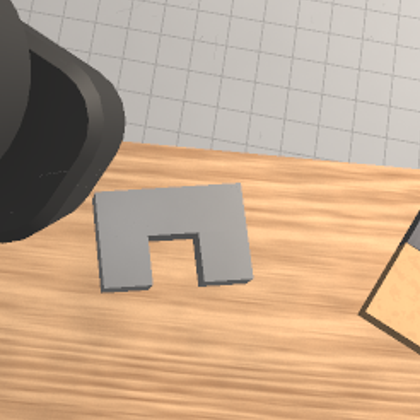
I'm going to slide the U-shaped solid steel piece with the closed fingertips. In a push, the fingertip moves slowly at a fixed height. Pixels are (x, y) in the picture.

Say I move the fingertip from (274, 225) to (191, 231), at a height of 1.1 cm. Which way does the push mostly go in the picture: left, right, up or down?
left

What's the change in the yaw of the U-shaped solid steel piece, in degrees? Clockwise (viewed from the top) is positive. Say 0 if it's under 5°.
0
